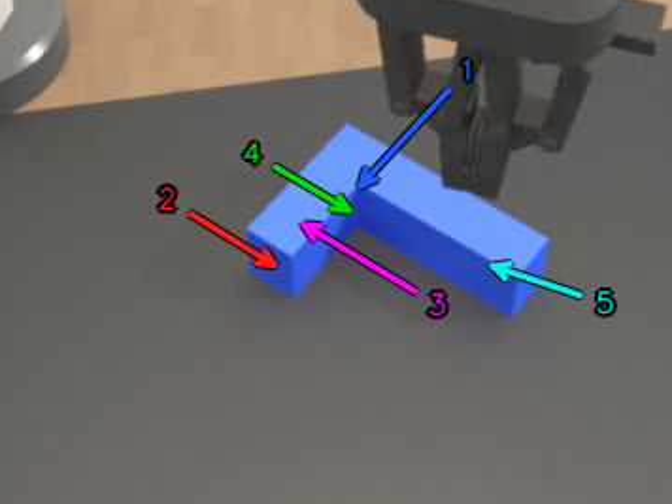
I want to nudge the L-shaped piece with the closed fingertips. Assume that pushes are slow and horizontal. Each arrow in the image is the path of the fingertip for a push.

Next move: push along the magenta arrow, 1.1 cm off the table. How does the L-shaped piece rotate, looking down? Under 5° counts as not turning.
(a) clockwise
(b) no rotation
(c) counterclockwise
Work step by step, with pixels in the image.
The push goes from (415, 291) to (304, 224).
In the image, it goes mostly left.
The center of mass is at (389, 222).
The push's line passes below the center of mass.
Pushing left, below the center of mass, turns it clockwise.
Answer: a
